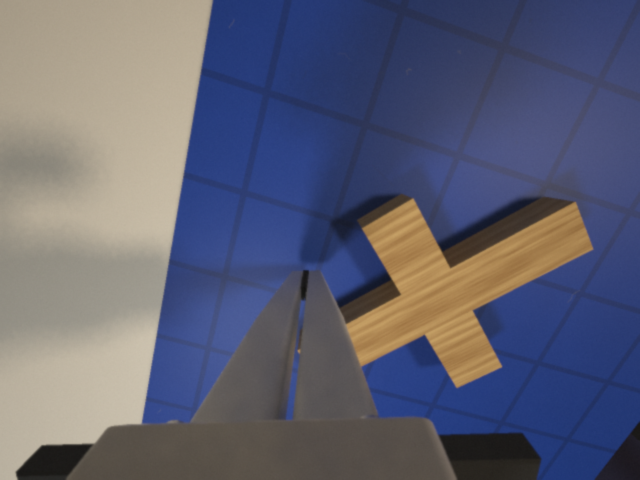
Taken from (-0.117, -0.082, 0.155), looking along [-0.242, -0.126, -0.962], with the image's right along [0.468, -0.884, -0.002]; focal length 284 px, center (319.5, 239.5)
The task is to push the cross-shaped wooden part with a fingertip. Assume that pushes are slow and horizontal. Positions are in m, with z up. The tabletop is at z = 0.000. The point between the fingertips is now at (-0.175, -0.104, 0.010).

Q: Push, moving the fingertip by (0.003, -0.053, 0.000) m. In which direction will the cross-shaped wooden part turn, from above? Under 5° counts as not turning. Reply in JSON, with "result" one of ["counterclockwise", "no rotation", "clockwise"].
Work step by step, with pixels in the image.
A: The push goes from (306, 275) to (391, 312).
In the image, it goes mostly right.
The center of mass is at (430, 294).
The push's line passes below the center of mass.
Pushing right, below the center of mass, turns it counterclockwise.
Answer: {"result": "counterclockwise"}

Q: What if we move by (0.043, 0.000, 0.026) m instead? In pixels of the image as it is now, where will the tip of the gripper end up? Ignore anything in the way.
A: (349, 217)

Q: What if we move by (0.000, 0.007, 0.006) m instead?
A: (293, 274)

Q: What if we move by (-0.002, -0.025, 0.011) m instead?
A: (346, 307)

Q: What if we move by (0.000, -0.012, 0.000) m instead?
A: (326, 285)

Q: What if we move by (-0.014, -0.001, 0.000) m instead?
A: (297, 297)

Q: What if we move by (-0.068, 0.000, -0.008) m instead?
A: (257, 359)
